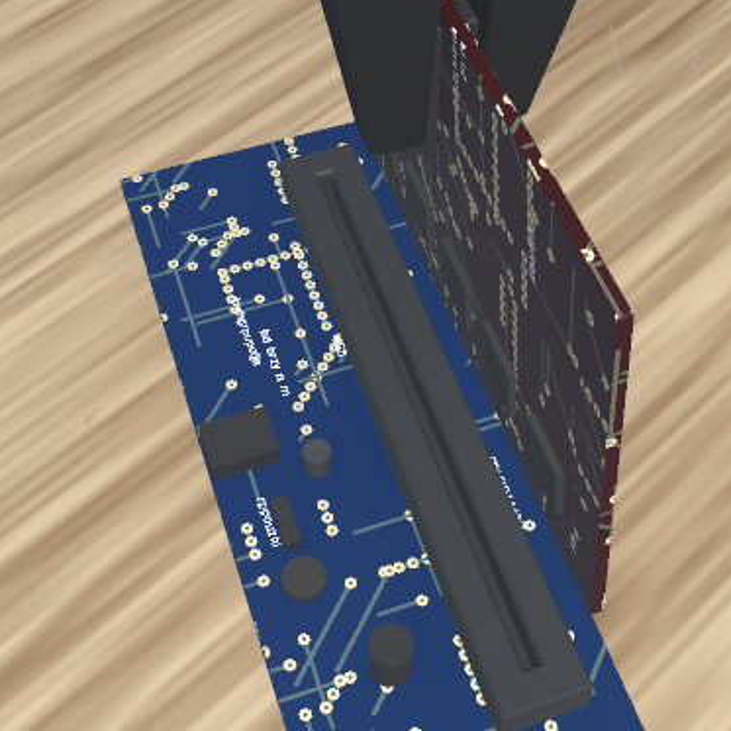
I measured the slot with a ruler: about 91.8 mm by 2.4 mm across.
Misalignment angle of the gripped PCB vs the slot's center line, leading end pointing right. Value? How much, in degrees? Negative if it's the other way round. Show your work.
Leading end at (457, 320)
50 mm back along its center line: (442, 49)
If it were straight, that would be at (478, 54)
The difference has a component of 35.7 px left
At about 9.21 px/mm, that's 35.7 / 9.21 = 3.9 mm
Its back end leans asin(3.9 / 50) = 4° that way, so its leading end points right
So: 4

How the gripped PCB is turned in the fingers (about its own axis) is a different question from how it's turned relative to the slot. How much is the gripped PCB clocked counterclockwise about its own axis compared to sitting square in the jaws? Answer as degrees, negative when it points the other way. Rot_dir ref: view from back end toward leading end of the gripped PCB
0

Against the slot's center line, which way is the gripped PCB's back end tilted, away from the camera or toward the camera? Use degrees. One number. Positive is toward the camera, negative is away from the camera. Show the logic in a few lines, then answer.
Leading end at (457, 320)
50 mm back along its center line: (442, 49)
If it were straight, that would be at (478, 54)
The difference has a component of 4.4 px away from the camera
At about 6.46 px/mm, that's 4.4 / 6.46 = 0.7 mm
Its back end leans asin(0.7 / 50) = 1° that way, so its leading end points toward the camera
So: -1

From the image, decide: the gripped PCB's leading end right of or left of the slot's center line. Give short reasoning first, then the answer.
Leading end at (457, 320), slot at (416, 388)
Gap along the axis ≈ 25.4 mm
Pushed straight in, it lands at (450, 417)
Its miss has a component of 36.2 px right
Scale that way ≈ 6.63 px/mm
Offset = 36.2 / 6.63 = 5.5 mm
So: Right

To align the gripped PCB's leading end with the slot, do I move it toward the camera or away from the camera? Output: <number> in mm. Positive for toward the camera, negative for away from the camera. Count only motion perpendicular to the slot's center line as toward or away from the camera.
-4.8

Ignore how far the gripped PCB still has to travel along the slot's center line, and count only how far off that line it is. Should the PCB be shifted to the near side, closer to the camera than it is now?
No

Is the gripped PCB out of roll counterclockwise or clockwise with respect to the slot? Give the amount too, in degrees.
0°
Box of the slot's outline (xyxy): [321, 177, 536, 657]
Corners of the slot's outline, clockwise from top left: (321, 180), (334, 177), (536, 651), (519, 657)
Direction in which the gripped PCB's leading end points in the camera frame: [0.06, 0.63, 0.77]
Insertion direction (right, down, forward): [-0.01, 0.62, 0.78]
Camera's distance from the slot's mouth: 21.8 cm
